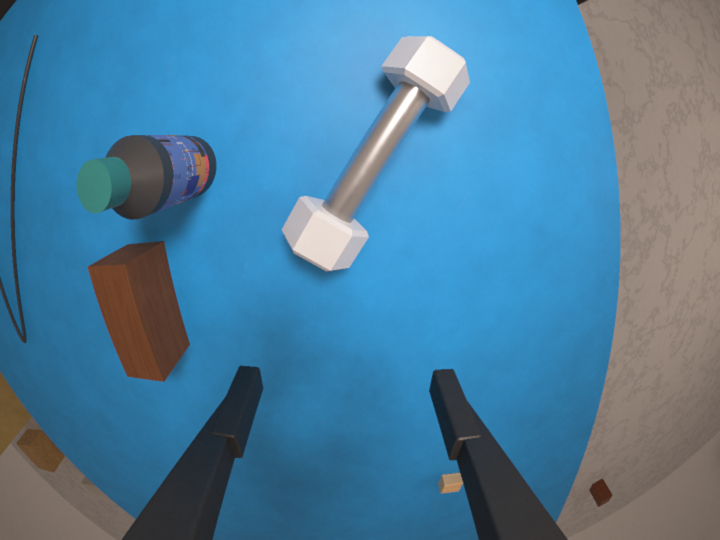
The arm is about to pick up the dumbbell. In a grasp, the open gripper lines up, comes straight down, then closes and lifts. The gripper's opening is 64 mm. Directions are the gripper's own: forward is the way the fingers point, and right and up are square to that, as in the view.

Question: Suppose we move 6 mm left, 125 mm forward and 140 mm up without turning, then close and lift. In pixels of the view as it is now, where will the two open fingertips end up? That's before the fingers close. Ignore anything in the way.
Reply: [296, 65] and [393, 67]

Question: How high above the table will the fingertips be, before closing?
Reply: 26 mm

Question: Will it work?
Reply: No.

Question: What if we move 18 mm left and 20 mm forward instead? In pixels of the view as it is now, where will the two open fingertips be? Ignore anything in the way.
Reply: [232, 345] and [378, 351]

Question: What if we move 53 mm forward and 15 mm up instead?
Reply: [283, 285] and [411, 287]

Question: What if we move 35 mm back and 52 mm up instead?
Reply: [195, 293] and [499, 298]
